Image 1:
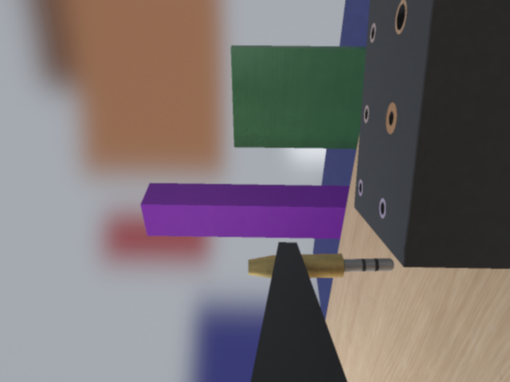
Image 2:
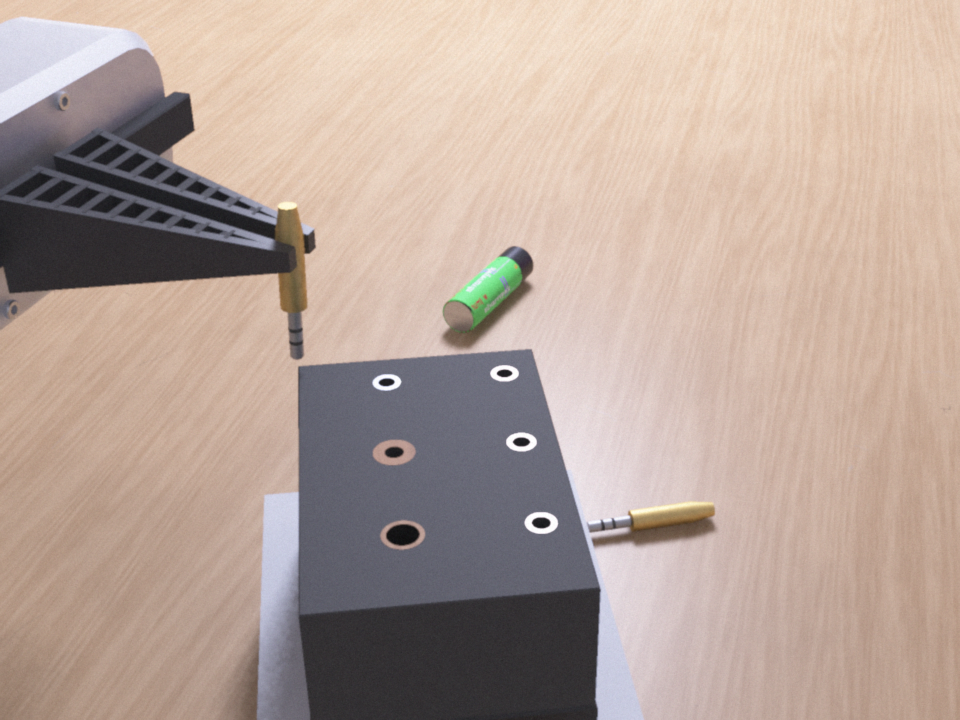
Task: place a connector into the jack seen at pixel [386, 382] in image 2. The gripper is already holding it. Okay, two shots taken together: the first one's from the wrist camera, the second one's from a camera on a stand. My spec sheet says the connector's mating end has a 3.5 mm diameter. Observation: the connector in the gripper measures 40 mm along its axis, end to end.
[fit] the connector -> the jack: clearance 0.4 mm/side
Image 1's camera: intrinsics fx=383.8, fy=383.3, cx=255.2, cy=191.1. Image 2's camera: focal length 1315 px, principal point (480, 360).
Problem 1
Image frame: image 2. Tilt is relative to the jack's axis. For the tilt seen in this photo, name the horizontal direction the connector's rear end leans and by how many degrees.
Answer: Right, 2°
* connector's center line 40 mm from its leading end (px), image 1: (250, 267)
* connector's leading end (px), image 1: (392, 264)
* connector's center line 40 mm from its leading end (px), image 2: (287, 207)
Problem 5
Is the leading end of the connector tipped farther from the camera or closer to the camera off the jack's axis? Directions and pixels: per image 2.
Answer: closer
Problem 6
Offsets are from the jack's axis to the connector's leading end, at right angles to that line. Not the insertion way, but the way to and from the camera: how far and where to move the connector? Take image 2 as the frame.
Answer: 10.4 mm closer to the camera
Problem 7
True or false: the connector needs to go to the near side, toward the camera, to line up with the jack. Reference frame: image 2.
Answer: True
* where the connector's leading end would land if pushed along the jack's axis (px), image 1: (402, 264)
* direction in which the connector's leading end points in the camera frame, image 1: [1.00, -0.03, -0.06]
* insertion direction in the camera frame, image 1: [1.00, 0.02, -0.01]
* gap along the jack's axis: 2.8 mm
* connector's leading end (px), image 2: (297, 357)
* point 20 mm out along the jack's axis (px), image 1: (321, 207)
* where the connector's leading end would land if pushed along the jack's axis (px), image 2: (298, 367)
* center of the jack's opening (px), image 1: (382, 208)
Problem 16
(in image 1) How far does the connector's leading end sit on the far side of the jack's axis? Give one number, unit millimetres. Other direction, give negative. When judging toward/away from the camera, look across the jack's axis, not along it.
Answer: -16.7
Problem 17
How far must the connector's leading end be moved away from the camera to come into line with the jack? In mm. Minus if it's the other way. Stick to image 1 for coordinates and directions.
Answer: 16.7
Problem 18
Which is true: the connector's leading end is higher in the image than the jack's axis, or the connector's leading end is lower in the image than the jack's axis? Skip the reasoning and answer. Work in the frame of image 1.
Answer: lower
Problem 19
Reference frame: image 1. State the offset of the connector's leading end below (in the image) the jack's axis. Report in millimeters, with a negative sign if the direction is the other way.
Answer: 16.8
